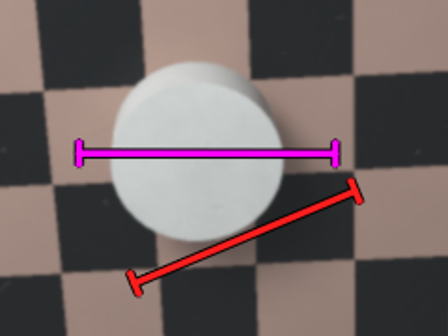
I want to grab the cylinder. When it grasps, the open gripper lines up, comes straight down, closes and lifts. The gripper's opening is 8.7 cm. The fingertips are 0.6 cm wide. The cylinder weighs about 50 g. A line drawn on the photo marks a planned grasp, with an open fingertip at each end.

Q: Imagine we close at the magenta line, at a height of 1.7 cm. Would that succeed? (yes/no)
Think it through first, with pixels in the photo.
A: Open fingertips: [79, 153] and [335, 153]
Way in: clear.
The fingers overlap it by 0.4 cm from their tips.
Width at the pads: 5.7 cm
Once gripped, the pads press on it head-on.
Weight: about 50 g
Center of mass: [195, 150], 0.2 cm horizontally from the middle of where it's gripped
The pads can hold that.
Answer: yes
